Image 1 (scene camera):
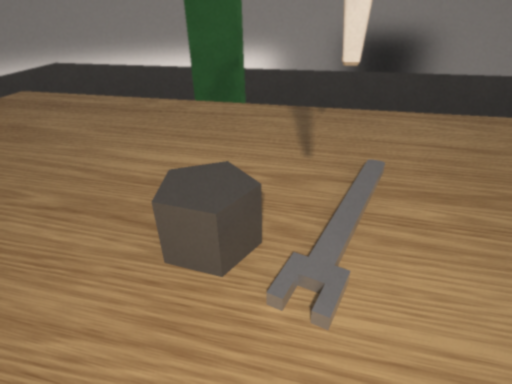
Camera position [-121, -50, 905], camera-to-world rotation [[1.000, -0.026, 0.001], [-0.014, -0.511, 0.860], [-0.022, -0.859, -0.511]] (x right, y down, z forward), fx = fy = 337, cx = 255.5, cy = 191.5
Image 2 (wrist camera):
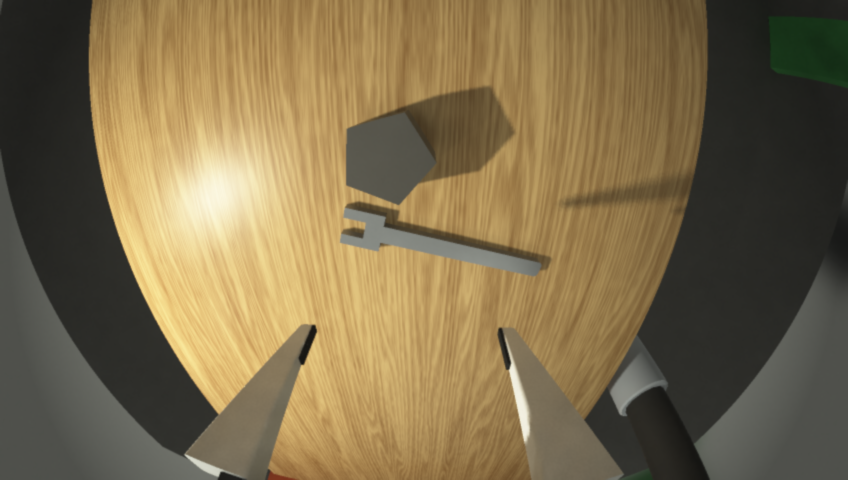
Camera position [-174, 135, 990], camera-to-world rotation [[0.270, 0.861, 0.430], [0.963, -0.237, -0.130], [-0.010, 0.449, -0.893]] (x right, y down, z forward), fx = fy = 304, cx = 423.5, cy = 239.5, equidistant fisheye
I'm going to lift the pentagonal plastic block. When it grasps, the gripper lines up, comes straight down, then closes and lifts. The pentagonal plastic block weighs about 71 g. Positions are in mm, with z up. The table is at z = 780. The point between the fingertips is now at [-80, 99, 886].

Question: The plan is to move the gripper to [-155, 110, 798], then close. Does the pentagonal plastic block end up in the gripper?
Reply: Yes.

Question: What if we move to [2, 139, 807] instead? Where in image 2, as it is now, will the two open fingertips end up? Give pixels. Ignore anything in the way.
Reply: [435, 324] and [538, 321]

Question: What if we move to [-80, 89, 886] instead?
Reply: [300, 329] and [478, 335]

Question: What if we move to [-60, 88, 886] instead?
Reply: [318, 357] and [483, 361]

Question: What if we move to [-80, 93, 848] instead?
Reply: [327, 285] and [475, 287]

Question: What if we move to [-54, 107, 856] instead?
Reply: [361, 322] and [506, 322]

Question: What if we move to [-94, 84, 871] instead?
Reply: [290, 293] and [459, 297]

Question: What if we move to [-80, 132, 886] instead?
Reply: [379, 317] and [563, 312]

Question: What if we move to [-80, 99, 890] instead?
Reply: [314, 333] and [499, 336]
